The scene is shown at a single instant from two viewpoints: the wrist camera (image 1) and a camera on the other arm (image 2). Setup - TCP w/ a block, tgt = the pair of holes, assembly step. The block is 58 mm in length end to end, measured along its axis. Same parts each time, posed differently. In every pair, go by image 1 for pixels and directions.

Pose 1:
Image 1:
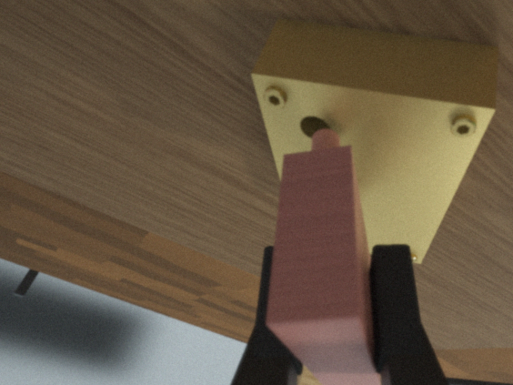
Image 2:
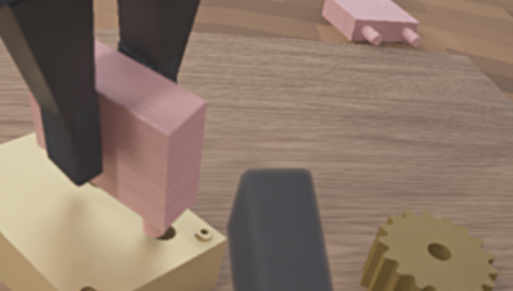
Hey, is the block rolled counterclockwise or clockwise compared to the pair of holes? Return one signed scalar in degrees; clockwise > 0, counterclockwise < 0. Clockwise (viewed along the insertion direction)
-9
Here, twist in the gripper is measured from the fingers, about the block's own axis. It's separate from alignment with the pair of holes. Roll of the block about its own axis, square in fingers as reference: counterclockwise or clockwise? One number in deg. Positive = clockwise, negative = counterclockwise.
-9
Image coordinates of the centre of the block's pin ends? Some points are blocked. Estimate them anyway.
(336, 182)
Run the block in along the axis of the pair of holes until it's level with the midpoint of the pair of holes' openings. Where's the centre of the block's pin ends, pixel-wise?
(338, 172)
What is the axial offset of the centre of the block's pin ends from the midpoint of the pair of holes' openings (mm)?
3.9 mm

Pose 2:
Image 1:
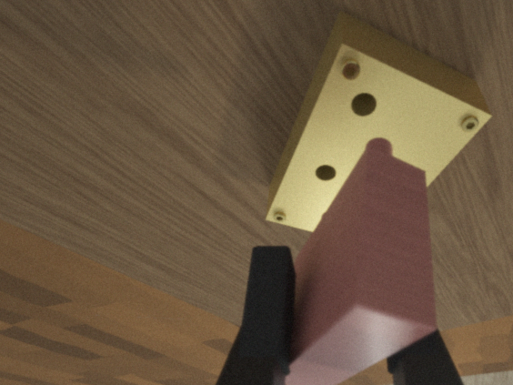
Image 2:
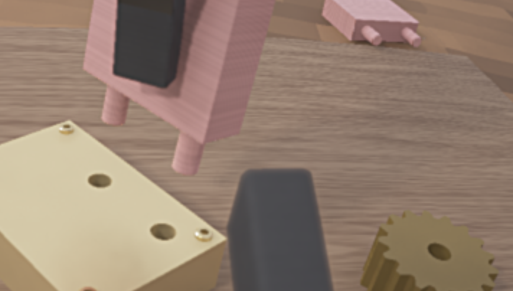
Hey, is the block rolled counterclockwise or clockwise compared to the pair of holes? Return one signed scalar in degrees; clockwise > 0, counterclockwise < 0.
0
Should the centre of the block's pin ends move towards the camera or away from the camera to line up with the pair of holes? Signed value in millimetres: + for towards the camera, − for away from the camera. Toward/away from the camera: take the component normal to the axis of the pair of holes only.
-4.2
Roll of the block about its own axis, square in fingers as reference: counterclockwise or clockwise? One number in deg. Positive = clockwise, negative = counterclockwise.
25
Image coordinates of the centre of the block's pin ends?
(352, 186)
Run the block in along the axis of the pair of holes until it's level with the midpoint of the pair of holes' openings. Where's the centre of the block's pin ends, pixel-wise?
(349, 132)
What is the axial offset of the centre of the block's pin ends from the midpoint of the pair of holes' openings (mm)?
27.7 mm

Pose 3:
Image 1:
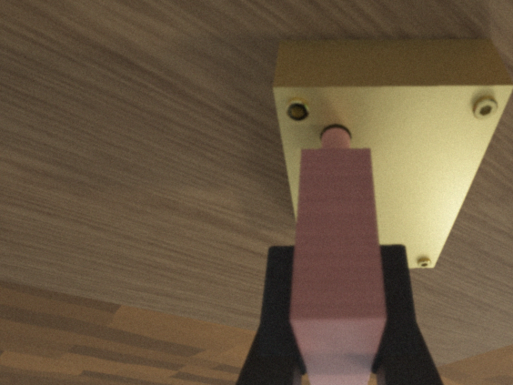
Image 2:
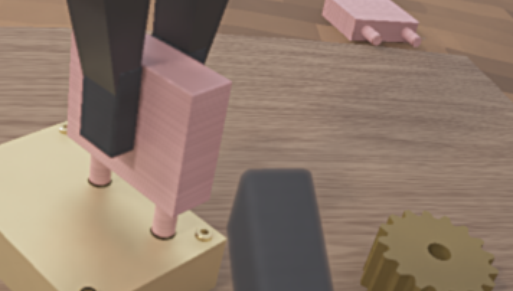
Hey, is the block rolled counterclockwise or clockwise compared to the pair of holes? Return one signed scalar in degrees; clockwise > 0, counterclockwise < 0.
0
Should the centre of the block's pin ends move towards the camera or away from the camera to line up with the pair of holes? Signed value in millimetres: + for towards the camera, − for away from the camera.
0.0
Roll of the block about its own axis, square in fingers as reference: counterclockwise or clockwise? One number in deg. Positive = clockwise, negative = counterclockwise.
0
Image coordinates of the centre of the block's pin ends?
(336, 182)
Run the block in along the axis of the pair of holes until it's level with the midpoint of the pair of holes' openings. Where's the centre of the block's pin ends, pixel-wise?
(336, 180)
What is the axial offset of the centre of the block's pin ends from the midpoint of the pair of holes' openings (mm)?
0.6 mm

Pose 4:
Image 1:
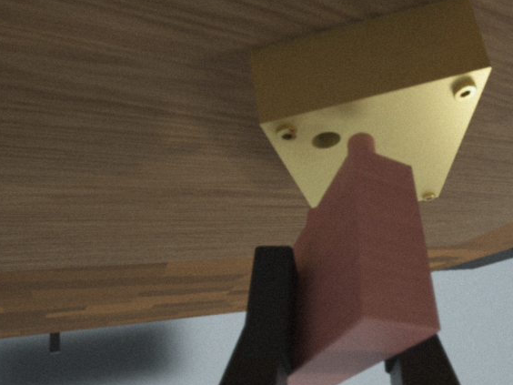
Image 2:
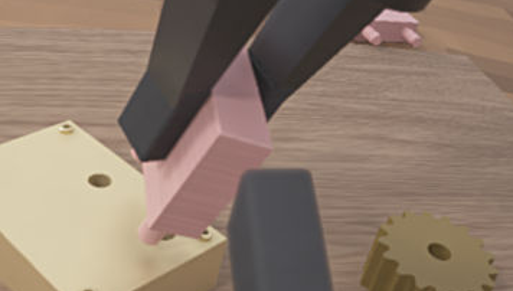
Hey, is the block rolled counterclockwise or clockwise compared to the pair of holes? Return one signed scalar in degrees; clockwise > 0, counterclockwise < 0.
34
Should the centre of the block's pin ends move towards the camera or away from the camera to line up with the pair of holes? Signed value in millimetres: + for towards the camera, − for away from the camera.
-6.3
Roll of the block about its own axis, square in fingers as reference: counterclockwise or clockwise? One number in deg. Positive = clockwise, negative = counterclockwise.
24
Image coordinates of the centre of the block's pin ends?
(336, 182)
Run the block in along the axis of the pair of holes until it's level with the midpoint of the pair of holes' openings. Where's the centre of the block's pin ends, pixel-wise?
(332, 157)
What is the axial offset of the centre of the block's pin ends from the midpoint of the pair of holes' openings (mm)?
8.8 mm

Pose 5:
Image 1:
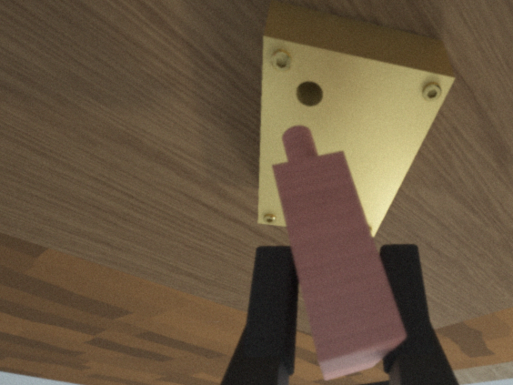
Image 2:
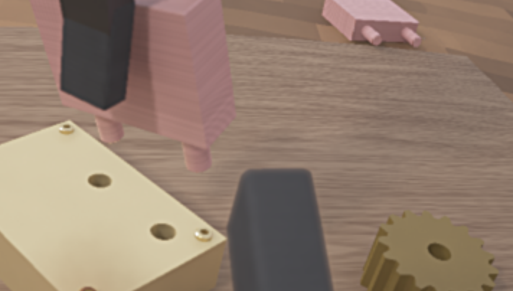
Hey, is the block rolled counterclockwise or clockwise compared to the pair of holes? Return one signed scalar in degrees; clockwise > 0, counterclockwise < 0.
-12
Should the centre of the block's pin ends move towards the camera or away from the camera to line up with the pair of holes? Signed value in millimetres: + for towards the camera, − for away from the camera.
-7.6
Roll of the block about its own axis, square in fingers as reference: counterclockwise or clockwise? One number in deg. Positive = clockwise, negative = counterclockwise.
1
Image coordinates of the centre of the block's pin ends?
(301, 174)
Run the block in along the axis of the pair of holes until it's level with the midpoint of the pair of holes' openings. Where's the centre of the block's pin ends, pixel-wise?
(305, 118)
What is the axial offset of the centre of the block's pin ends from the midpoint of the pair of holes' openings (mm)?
26.9 mm
